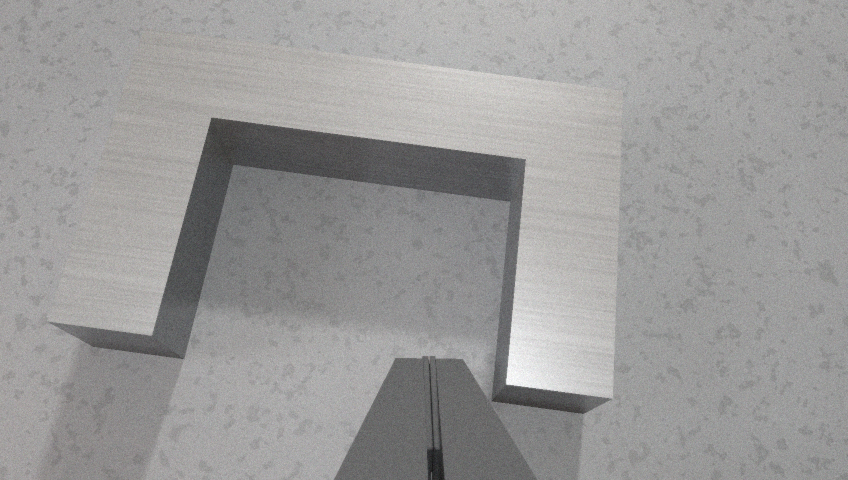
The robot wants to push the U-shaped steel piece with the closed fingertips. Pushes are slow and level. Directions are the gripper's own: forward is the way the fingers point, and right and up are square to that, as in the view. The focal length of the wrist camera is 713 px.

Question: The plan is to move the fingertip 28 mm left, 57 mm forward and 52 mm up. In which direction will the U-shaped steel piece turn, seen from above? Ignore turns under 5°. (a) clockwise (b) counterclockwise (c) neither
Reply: c
